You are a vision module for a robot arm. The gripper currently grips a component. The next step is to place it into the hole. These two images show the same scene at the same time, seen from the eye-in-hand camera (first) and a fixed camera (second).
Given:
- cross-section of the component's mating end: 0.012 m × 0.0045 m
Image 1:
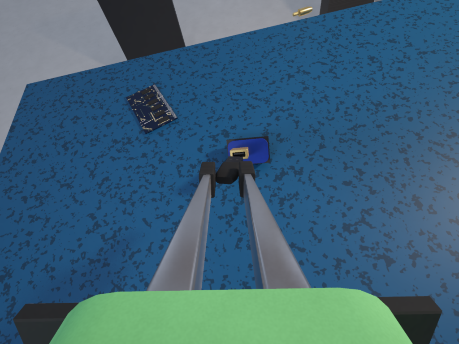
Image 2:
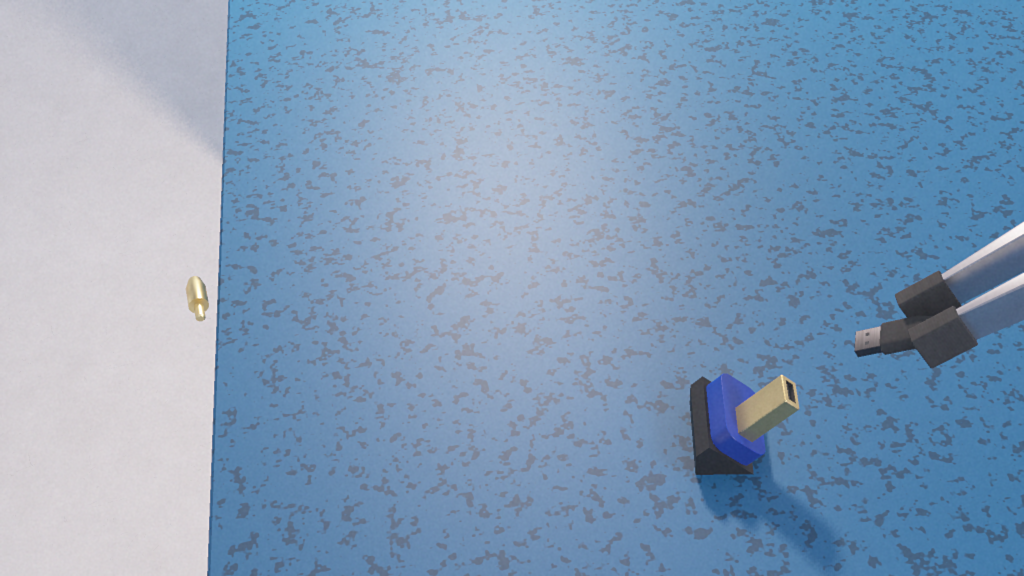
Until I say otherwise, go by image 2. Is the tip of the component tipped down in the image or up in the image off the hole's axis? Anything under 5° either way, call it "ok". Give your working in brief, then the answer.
Tip at (856, 344)
20 mm back along its center line: (900, 335)
If it were straight, that would be at (891, 319)
The difference has a component of 18.1 px down in the image
At about 2.34 px/mm, that's 18.1 / 2.34 = 7.7 mm
Its tail end leans asin(7.7 / 20) = 23° that way, so its tip points up in the image
So: up
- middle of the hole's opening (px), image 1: (238, 154)
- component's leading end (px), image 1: (235, 158)
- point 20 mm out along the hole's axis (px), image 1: (237, 156)
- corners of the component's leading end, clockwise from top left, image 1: (228, 156), (242, 156), (243, 161), (229, 161)
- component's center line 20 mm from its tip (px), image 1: (229, 170)
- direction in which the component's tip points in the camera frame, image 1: [0.26, -0.49, 0.83]
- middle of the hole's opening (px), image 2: (790, 391)
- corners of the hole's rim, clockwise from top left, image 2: (785, 379), (792, 384), (796, 403), (788, 399)
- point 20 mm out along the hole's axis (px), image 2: (823, 368)
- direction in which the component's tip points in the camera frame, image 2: [-0.82, 0.22, 0.52]
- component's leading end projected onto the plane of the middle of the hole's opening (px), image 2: (790, 391)
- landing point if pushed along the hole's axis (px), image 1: (238, 154)

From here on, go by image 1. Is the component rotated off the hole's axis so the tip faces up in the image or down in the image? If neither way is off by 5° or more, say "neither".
up

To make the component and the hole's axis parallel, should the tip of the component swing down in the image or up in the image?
down
